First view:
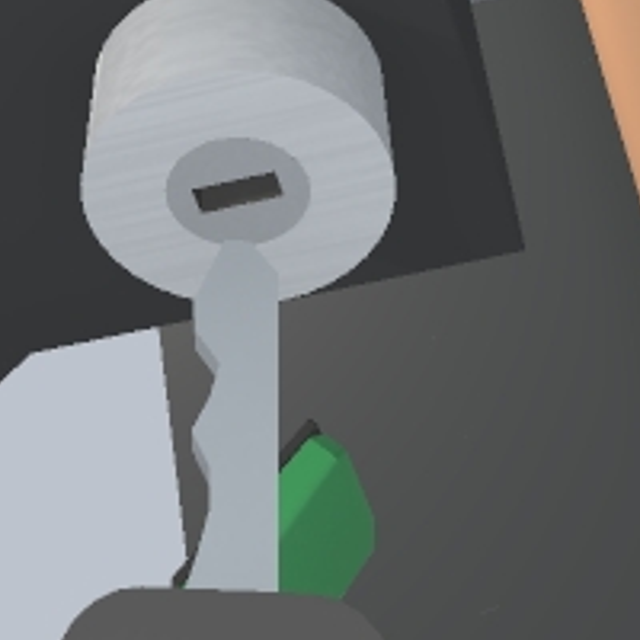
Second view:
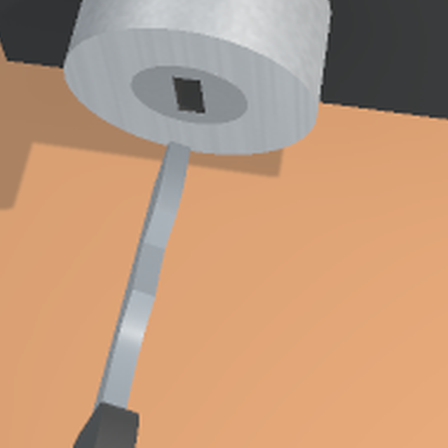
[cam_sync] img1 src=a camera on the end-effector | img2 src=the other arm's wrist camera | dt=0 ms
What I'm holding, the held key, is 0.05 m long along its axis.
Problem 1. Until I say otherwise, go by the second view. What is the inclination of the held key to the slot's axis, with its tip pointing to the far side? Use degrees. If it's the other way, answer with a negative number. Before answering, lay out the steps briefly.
If it were straight, the held key would be seen about 67° from end-on
It's seen about 65° from end-on
Its tail end leans 67 - 65 = 2° to the near side, so its tip points to the far side
Answer: 2

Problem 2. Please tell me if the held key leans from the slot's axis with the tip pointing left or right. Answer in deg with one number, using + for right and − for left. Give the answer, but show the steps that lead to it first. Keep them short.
Tip at (178, 148)
20 mm back along its center line: (127, 341)
If it were straight, that would be at (137, 346)
The difference has a component of 9.9 px left
At about 10.47 px/mm, that's 9.9 / 10.47 = 0.9 mm
Its tail end leans asin(0.9 / 20) = 3° that way, so its tip points right
Answer: 3

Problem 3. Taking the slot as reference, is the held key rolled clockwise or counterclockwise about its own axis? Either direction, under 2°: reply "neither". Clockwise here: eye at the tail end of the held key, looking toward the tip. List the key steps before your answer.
Across its tip, its midline runs from (168, 144) to (188, 151)
Matched to the slot, that would run from (168, 146) to (189, 150)
So it's rolled about 18° clockwise
Answer: Clockwise
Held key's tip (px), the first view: (237, 249)
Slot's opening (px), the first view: (237, 192)
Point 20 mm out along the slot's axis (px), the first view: (237, 403)
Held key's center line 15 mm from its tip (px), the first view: (232, 423)
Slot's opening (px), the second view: (189, 95)
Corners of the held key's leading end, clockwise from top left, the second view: (170, 140), (191, 147), (186, 155), (166, 148)
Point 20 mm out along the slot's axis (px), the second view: (150, 281)
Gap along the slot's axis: 6.1 mm
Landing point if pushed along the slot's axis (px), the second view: (189, 95)
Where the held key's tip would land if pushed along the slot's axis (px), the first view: (237, 192)
